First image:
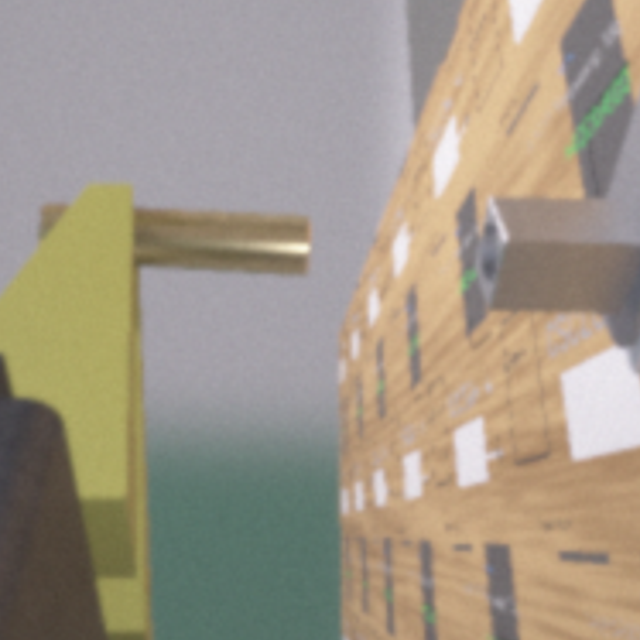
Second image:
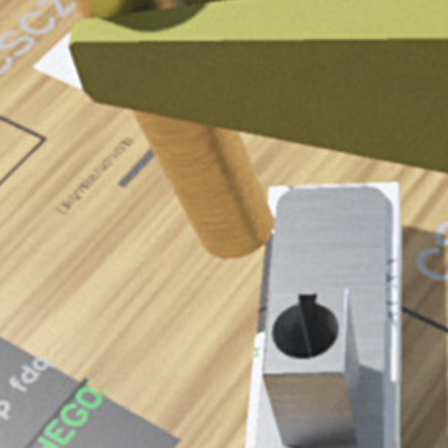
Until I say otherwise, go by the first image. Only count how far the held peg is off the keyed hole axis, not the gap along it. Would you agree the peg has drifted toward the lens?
No
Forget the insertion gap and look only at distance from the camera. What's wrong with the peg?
Too far from the camera.
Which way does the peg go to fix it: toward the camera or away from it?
Toward the camera, 8.5 mm.
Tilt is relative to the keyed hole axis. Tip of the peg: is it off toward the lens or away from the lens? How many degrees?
Toward the lens, 6°
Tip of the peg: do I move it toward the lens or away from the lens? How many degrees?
Away from the lens, 6°
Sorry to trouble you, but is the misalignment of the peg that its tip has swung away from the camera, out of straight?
No
